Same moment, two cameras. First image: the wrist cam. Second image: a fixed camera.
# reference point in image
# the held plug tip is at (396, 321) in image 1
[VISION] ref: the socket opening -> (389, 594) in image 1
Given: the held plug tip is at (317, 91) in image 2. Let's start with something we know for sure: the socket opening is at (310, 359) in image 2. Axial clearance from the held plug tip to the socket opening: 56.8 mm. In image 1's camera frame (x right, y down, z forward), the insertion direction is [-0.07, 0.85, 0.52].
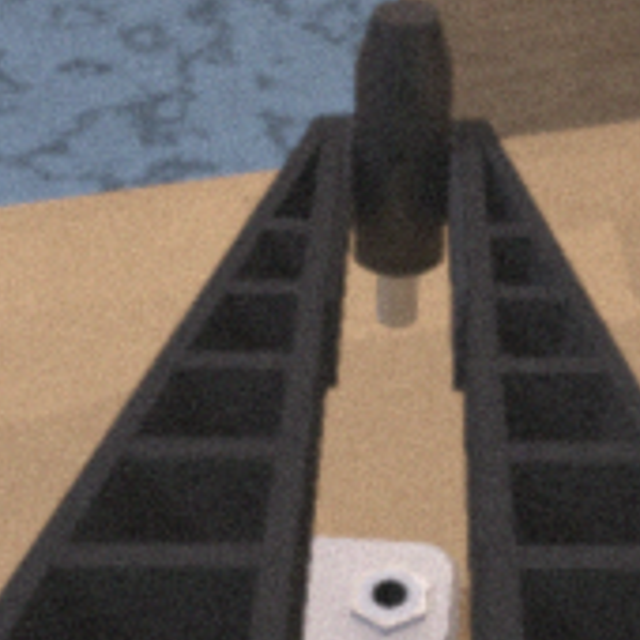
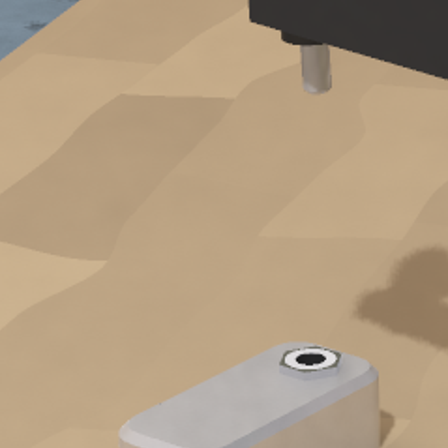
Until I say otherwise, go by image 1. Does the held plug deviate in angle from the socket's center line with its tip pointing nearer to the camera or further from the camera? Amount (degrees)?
3.6° nearer
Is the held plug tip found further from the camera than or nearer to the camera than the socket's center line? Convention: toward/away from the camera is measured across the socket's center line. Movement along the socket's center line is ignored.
nearer
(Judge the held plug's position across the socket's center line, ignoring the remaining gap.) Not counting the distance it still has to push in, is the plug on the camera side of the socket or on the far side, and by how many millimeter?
On the camera side, 3.2 mm.
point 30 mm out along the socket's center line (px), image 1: (394, 452)
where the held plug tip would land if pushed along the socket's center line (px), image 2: (323, 362)
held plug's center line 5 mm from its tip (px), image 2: (316, 66)
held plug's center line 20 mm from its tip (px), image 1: (400, 192)
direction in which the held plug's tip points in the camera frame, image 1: [-0.07, 0.88, 0.47]
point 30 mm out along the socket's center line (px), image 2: (307, 218)
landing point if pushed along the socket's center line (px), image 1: (388, 610)
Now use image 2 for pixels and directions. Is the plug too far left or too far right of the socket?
right
